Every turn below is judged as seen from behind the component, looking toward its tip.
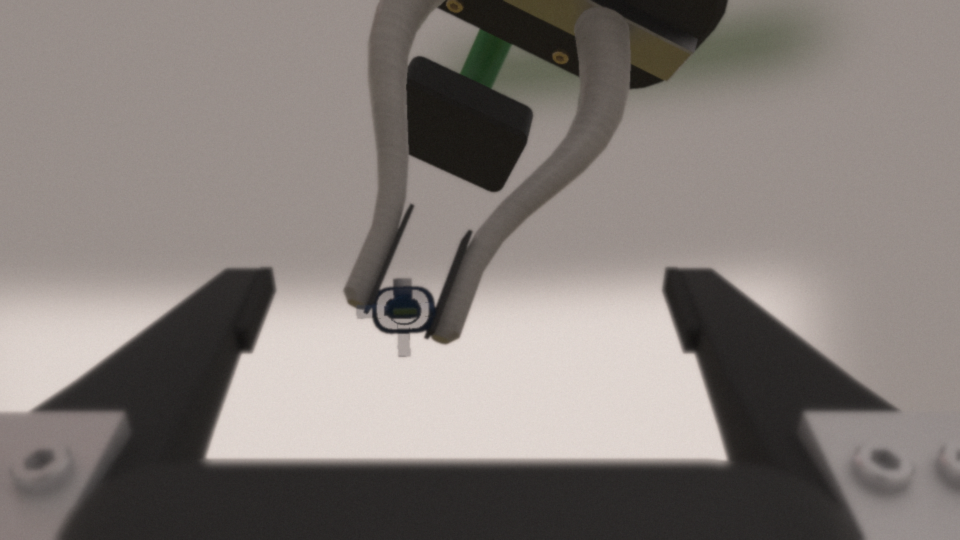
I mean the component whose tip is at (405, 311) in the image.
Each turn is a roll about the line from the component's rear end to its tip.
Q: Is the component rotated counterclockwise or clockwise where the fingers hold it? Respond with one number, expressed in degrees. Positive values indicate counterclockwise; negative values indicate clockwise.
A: -25
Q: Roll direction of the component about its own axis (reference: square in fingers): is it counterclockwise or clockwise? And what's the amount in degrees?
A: Clockwise, 25°
